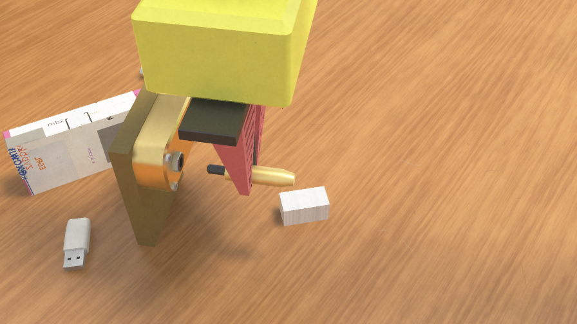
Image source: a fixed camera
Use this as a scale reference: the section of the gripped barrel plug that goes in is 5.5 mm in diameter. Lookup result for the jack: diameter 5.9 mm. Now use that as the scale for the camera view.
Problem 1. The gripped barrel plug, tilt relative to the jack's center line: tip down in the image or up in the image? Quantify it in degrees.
0°
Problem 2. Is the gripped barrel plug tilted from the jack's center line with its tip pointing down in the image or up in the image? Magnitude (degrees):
0°
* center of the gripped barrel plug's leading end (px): (207,168)
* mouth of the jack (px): (180,162)
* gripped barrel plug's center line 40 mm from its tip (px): (277,177)
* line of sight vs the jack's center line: 73°
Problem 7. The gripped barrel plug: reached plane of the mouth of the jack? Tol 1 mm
no
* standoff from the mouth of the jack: 16.2 mm
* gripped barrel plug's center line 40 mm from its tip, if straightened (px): (277,177)
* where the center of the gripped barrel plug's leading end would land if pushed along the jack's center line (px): (180,164)
